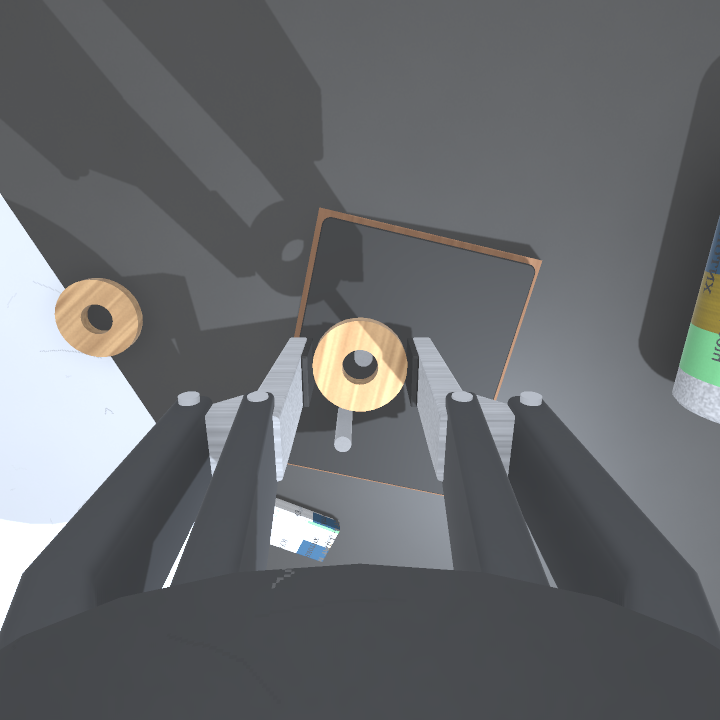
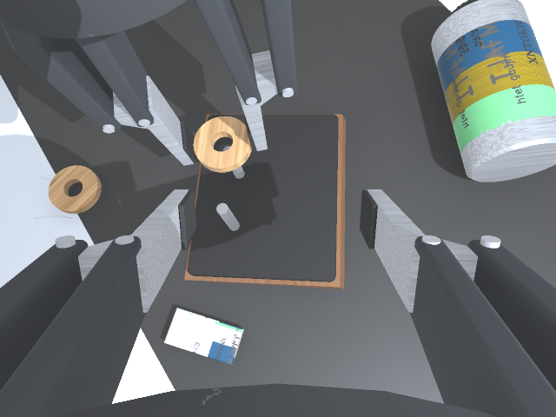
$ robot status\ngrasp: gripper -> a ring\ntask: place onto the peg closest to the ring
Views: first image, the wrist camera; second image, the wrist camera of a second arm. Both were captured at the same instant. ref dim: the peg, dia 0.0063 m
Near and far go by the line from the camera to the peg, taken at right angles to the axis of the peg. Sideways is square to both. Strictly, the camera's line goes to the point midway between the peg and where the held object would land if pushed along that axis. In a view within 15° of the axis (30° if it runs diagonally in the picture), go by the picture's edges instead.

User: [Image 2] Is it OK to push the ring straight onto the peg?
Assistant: Yes. It's lined up and straight, so push it straight on.
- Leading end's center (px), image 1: (360, 362)
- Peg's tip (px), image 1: (363, 358)
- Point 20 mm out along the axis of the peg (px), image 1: (364, 376)
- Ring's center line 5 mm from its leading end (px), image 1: (360, 366)
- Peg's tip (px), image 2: (228, 150)
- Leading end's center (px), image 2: (224, 146)
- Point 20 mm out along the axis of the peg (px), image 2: (220, 132)
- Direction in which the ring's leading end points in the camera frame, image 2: [0.10, 0.32, 0.94]
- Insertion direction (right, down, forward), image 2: [0.10, 0.32, 0.94]
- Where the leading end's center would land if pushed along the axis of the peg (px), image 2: (226, 151)
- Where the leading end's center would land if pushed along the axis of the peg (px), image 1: (360, 357)

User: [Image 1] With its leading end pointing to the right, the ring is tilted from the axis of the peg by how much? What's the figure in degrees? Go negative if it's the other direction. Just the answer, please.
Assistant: 0.0

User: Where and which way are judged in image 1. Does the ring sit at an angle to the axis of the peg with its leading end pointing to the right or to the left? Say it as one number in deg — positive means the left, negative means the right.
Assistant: 0.0
